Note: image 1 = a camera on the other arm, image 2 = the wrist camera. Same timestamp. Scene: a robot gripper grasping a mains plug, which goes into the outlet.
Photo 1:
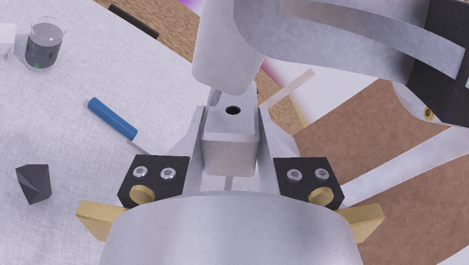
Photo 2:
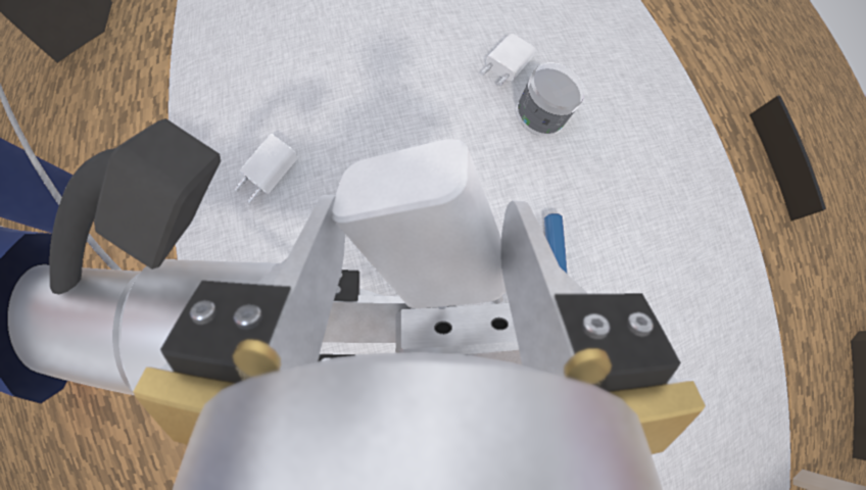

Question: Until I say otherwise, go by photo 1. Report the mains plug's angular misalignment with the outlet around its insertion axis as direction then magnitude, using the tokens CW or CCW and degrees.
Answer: CW 12
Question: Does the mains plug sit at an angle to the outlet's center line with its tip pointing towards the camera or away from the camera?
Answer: Away
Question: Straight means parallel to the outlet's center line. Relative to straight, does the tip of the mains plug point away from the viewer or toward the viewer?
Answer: away
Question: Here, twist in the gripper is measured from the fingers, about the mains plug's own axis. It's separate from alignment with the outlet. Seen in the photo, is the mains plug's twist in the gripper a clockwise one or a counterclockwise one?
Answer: It's a clockwise twist.
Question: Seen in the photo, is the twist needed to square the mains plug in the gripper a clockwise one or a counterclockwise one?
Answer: It's a counterclockwise twist.
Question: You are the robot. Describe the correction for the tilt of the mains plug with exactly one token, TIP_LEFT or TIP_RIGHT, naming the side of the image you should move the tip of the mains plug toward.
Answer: TIP_RIGHT
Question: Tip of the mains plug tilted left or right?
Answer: Left
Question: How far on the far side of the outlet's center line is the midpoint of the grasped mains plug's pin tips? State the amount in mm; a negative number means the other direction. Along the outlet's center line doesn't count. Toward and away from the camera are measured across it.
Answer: 0.4
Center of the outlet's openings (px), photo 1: (234, 97)
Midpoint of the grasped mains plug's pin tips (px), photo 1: (220, 86)
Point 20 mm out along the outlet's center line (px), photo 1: (235, 54)
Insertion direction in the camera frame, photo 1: [-0.02, 0.74, 0.67]
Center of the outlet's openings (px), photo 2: (471, 325)
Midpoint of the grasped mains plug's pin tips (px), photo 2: (470, 301)
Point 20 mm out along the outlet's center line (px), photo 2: (474, 279)
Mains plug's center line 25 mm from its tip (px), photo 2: (446, 261)
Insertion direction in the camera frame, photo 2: [0.02, 0.82, 0.57]
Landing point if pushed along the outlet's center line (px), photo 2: (469, 313)
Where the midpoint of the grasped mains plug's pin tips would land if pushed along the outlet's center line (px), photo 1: (220, 97)
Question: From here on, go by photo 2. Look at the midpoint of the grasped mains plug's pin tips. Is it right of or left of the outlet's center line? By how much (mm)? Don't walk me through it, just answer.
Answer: 1.1 mm left
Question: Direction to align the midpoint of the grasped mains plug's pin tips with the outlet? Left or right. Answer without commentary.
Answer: Right
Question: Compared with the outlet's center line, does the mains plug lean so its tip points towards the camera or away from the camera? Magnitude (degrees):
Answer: 20° away
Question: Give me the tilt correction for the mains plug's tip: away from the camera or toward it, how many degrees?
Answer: Toward the camera, 20°
